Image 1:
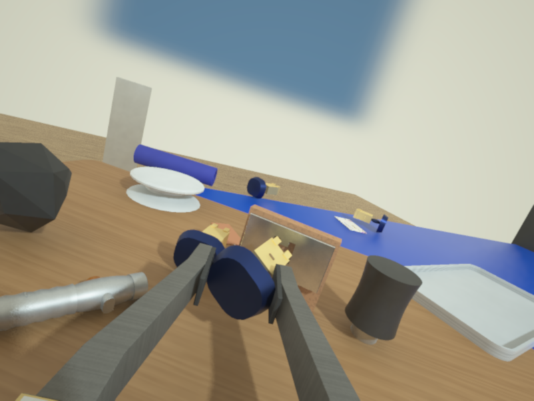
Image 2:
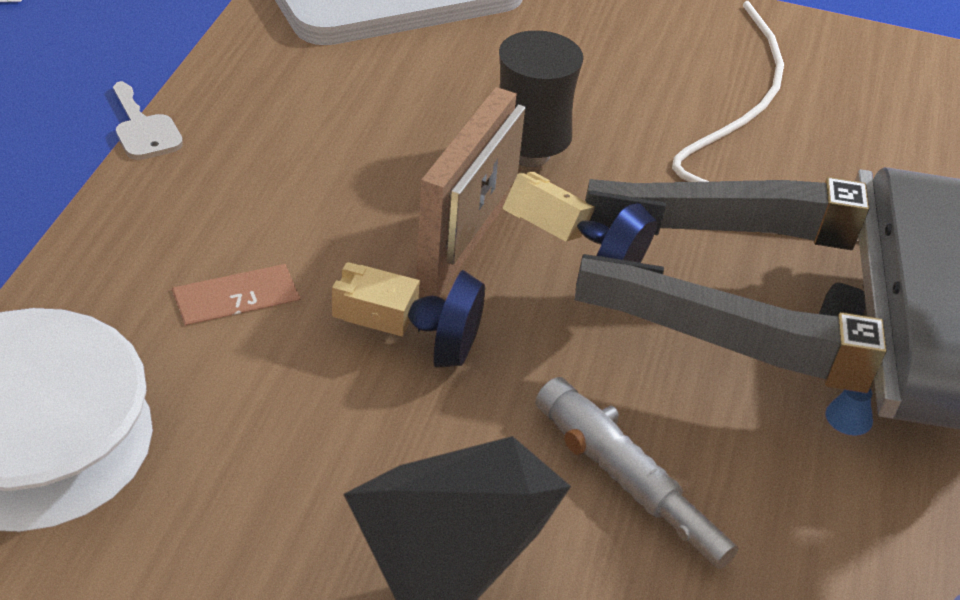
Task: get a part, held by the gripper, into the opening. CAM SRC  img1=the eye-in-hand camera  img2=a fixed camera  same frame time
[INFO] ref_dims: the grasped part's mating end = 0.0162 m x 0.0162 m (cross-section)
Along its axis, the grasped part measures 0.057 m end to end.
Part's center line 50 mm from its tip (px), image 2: (621, 246)
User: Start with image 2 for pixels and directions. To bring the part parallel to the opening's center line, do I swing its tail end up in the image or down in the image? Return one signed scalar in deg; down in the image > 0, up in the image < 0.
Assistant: -9
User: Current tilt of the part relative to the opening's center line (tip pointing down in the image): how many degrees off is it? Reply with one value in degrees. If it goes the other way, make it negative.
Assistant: -9
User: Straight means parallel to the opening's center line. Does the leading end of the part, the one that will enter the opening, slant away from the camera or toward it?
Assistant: away
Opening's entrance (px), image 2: (488, 184)
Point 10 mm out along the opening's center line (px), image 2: (510, 191)
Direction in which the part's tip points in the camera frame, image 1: [0.43, -0.19, 0.88]
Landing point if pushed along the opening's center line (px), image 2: (488, 179)
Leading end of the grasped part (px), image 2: (517, 189)
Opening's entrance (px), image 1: (281, 250)
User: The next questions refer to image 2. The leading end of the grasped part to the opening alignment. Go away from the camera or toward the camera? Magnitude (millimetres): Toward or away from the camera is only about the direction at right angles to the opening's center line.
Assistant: Away, 3 mm
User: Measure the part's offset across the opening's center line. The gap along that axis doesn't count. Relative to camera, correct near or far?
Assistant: Far
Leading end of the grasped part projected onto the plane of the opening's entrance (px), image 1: (281, 245)
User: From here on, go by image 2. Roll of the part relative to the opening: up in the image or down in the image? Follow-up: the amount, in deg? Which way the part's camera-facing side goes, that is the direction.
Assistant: Up, 30°
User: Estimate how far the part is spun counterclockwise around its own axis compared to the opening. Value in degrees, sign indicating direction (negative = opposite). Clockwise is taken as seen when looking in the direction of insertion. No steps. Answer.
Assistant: -30
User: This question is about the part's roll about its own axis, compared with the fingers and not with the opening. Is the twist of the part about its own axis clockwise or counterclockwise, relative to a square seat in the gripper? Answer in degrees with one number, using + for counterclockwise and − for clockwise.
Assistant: -29
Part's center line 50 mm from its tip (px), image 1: (239, 283)
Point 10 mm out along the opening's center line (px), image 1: (278, 254)
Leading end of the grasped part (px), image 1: (276, 251)
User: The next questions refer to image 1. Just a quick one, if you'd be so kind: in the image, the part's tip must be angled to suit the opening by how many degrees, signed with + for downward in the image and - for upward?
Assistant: +2°
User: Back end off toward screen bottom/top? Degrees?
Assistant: Toward screen bottom, 2°
